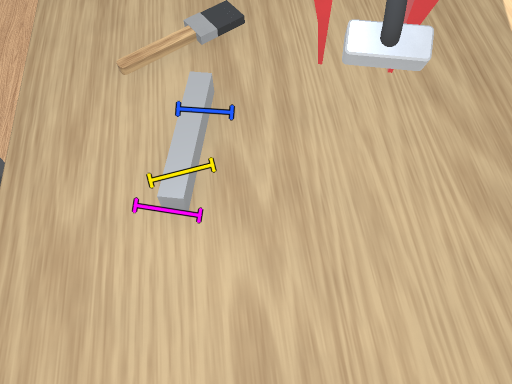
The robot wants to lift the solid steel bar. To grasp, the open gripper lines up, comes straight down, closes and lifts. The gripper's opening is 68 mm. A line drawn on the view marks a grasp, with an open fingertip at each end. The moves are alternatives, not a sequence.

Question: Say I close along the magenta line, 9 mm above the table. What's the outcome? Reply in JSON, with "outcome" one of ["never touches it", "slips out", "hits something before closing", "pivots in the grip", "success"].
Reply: {"outcome": "pivots in the grip"}

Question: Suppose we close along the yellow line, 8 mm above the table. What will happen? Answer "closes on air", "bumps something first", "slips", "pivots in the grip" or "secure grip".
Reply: pivots in the grip
